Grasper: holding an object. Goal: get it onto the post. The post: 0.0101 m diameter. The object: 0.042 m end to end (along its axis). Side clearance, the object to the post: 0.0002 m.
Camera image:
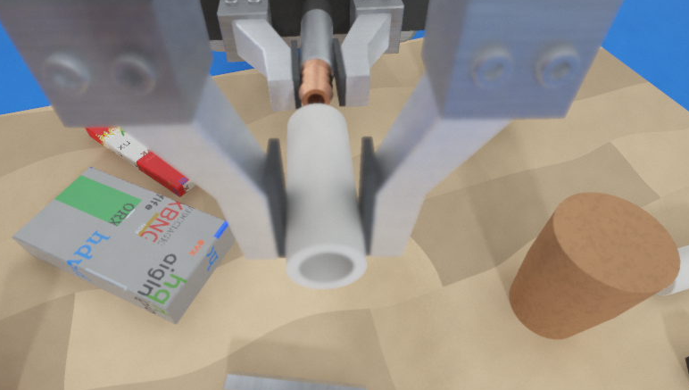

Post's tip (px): (315, 101)

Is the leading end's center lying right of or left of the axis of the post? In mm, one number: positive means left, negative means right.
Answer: -0.4

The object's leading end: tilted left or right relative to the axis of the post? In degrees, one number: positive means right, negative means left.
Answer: -3

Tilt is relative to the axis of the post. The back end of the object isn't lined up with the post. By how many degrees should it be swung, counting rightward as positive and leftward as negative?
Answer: -3°
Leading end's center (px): (317, 128)
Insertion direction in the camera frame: [-0.03, -0.75, 0.66]

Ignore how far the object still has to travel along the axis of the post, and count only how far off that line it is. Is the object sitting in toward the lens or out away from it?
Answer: in
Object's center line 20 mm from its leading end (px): (320, 184)
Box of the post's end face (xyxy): [302, 89, 329, 112]
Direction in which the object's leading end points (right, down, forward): [-0.07, -0.75, 0.65]
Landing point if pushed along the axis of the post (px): (317, 91)
